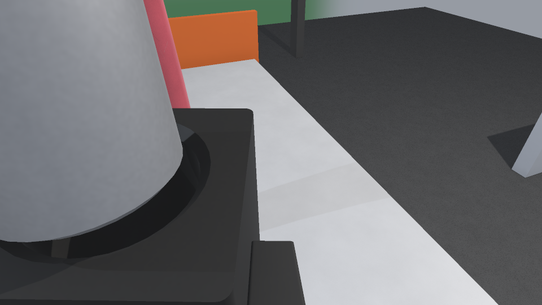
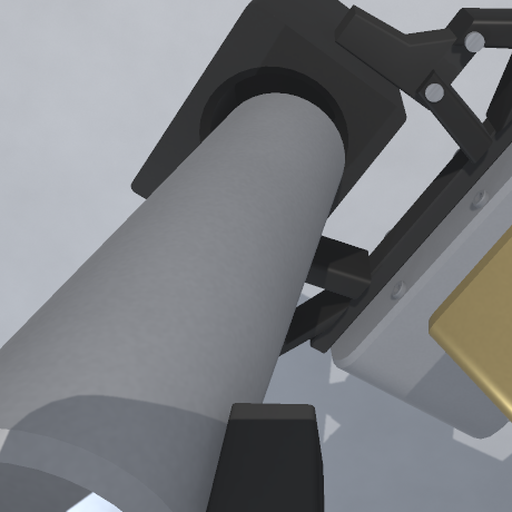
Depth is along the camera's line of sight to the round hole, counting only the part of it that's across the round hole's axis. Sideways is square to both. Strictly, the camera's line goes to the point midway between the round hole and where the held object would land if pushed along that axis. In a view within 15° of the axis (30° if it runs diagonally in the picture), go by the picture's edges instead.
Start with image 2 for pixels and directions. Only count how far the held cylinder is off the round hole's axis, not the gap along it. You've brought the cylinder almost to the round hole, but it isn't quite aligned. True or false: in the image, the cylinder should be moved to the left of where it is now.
True
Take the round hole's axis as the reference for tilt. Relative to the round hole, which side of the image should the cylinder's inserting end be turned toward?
Left
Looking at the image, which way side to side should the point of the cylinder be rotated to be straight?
Left
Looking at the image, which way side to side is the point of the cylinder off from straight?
Right
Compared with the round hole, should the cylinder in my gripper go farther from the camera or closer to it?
It should go closer to the camera.
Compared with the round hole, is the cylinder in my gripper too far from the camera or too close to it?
It's too far from the camera.
